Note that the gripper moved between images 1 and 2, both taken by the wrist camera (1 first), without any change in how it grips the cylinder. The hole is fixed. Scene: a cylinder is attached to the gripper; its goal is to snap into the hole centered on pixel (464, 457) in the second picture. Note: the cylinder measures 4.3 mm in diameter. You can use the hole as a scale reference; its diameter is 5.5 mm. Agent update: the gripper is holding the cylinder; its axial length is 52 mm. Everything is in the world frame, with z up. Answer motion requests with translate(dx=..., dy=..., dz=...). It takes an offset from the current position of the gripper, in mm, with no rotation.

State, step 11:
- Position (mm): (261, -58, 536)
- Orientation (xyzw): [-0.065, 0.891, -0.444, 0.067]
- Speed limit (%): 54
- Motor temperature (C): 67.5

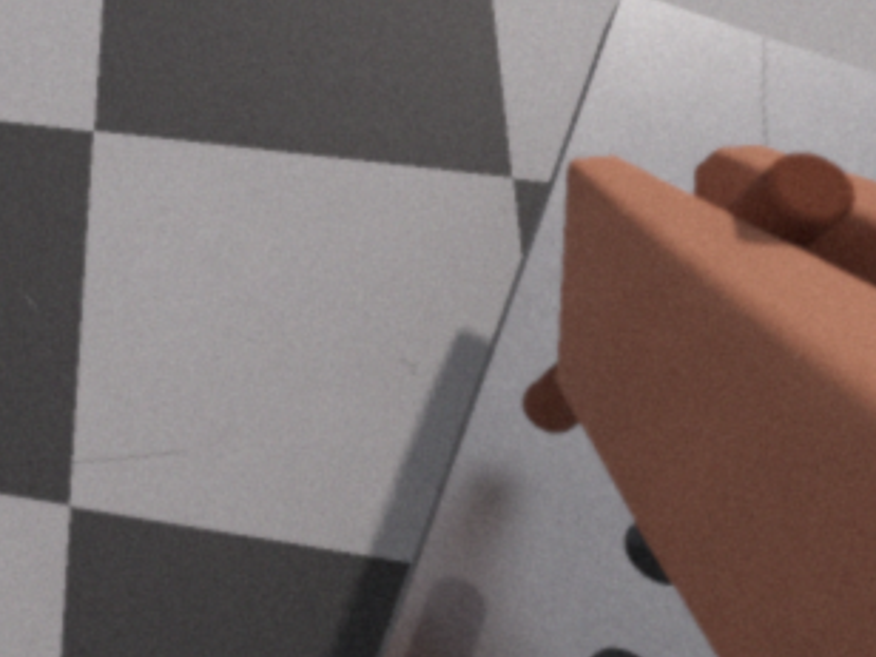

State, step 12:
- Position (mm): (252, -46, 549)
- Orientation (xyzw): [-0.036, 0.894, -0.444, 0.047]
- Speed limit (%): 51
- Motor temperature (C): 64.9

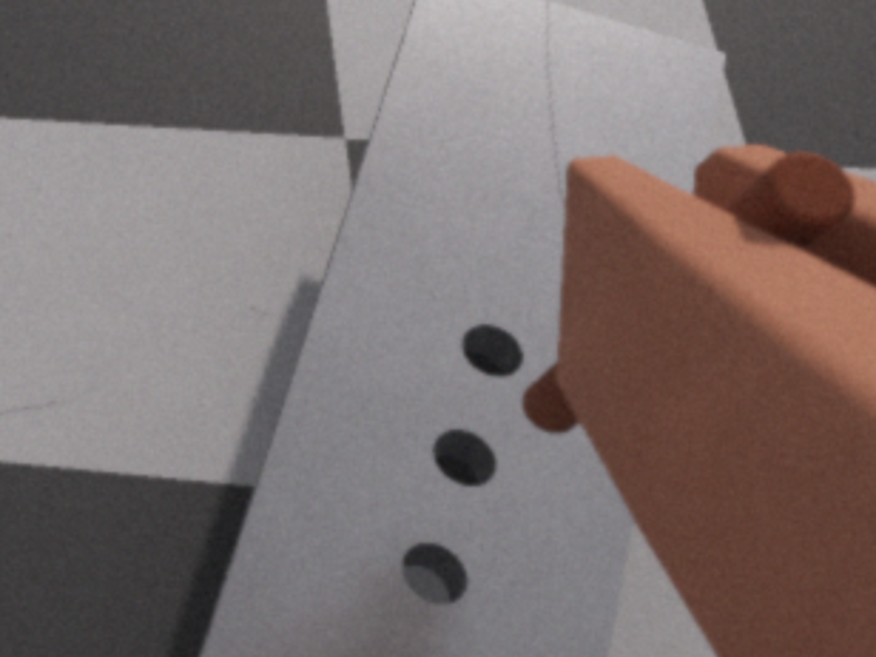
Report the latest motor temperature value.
64.9 C
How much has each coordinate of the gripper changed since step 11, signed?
(-9, 12, 13)
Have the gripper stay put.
translate(dx=0, dy=0, dz=0)
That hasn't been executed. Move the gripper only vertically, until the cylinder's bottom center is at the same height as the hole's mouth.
translate(dx=0, dy=0, dz=-22)
